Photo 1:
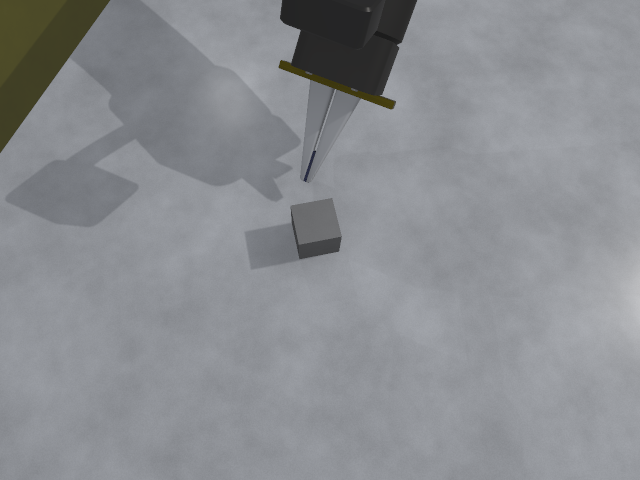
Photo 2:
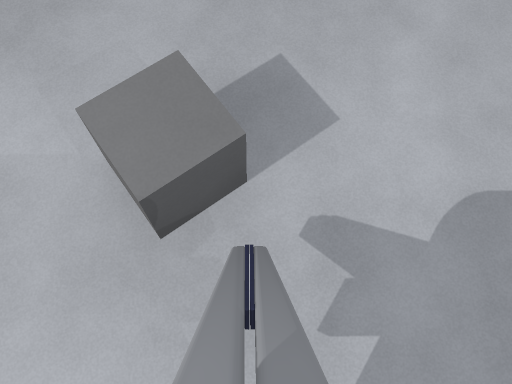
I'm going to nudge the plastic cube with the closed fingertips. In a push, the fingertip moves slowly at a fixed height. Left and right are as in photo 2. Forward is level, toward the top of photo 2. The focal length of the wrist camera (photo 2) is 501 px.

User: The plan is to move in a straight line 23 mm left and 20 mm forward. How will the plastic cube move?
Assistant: It slides, and turns clockwise by about 15° (seen from above).
